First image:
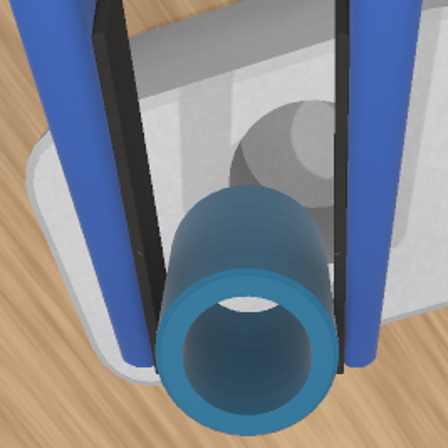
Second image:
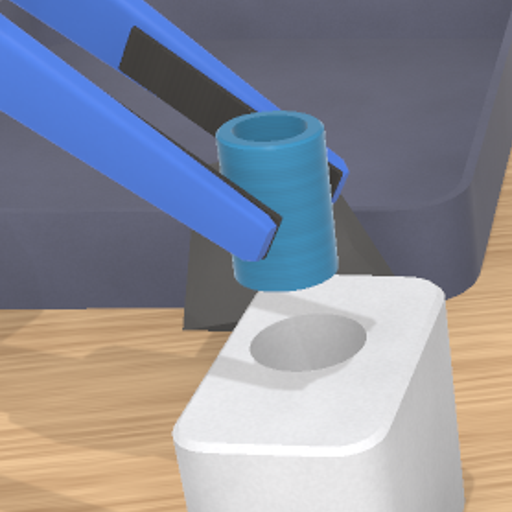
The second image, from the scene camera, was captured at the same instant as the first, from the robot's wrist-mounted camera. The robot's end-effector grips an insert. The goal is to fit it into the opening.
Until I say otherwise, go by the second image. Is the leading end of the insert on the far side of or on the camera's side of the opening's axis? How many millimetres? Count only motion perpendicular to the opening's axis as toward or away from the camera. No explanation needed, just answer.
camera's side, 7 mm
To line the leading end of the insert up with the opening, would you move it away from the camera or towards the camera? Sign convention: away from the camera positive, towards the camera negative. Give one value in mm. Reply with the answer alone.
7
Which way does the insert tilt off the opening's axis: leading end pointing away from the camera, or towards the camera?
towards
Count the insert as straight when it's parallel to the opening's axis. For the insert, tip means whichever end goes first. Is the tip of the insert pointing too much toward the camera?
Yes
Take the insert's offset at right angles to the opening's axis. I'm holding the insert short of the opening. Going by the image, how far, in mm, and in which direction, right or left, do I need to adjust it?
2 mm, right
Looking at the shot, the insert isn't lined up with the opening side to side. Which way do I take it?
Right
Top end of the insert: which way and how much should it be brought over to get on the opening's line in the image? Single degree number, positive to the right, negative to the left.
-1.5°
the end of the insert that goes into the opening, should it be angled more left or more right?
right
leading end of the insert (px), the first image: (249,261)
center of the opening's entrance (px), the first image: (313,185)
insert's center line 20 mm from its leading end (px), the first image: (247,337)
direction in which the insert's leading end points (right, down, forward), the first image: [-0.05, -0.49, 0.87]
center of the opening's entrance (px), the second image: (308,341)
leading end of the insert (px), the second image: (286,269)
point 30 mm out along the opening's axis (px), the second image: (285,183)
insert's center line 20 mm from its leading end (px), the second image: (273,155)
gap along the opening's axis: 18 mm
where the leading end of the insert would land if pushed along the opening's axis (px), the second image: (300,363)
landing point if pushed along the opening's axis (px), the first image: (256,207)
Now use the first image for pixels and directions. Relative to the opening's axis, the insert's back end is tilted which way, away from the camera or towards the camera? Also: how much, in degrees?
towards, 0.3 degrees
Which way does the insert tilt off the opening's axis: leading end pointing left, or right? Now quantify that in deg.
left, 2.6 degrees
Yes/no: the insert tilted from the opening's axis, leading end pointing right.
no
